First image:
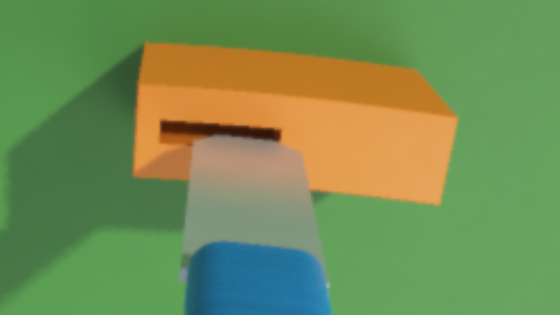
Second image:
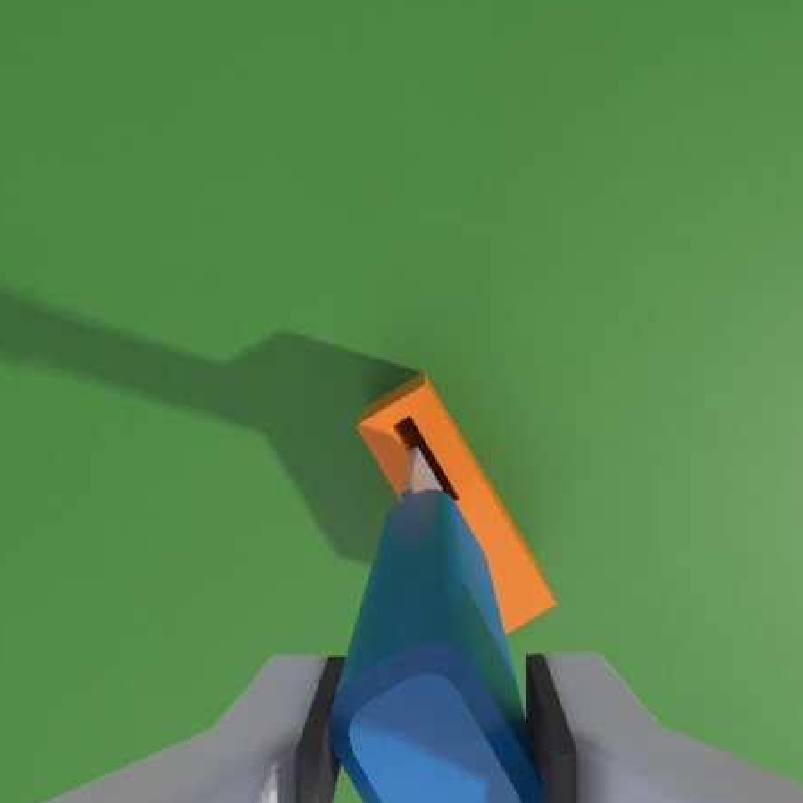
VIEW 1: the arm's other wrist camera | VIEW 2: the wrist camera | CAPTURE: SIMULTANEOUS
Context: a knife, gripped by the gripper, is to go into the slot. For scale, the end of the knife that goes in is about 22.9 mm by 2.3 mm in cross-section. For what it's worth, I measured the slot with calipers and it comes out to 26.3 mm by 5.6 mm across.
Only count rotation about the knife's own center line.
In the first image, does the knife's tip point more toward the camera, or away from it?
away
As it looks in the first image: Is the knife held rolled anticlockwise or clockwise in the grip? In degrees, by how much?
anticlockwise, 30°
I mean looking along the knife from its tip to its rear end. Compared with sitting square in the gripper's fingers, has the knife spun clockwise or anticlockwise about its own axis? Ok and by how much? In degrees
clockwise, 30°
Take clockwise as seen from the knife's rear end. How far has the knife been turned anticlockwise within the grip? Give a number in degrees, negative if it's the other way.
30
